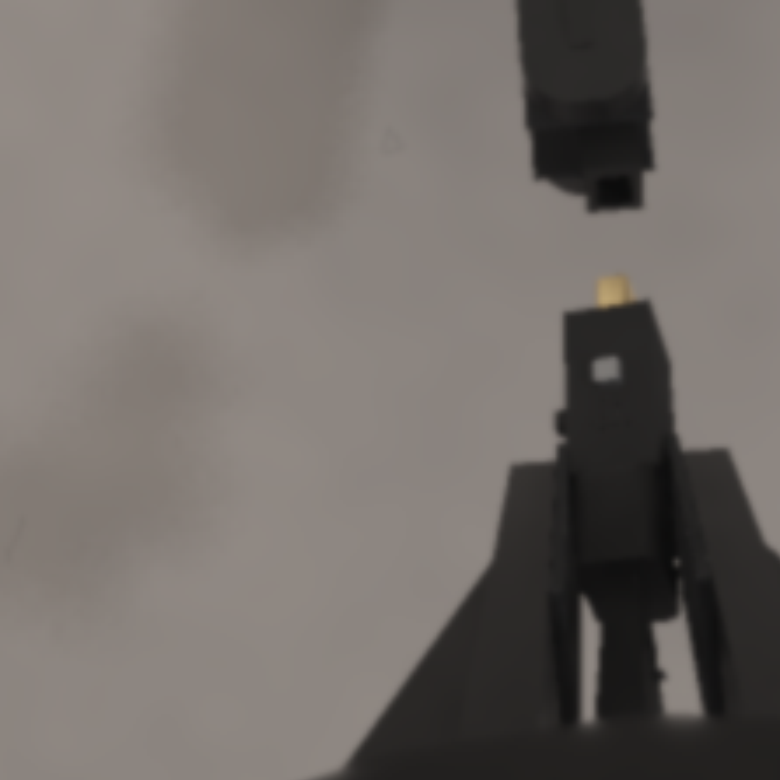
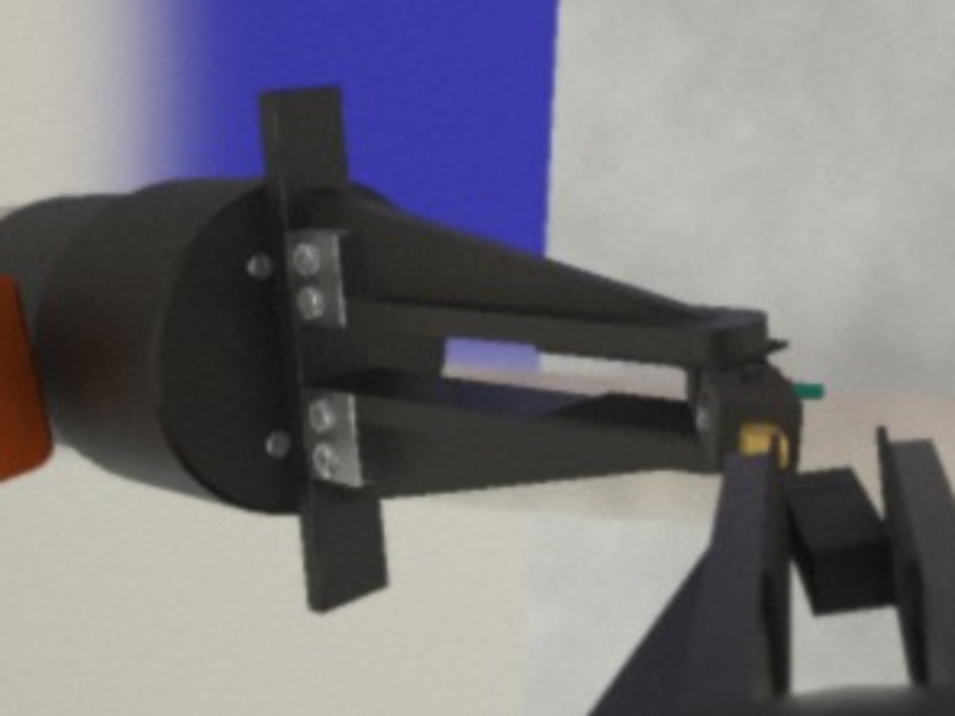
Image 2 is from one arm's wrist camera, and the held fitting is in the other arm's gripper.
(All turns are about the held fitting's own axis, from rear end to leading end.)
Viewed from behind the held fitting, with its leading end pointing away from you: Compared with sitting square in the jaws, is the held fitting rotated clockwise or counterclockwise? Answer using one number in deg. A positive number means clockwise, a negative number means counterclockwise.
-10
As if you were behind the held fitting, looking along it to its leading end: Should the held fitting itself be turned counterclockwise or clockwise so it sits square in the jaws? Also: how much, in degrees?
clockwise, 10 degrees
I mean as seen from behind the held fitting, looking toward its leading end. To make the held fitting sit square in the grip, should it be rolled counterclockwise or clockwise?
clockwise
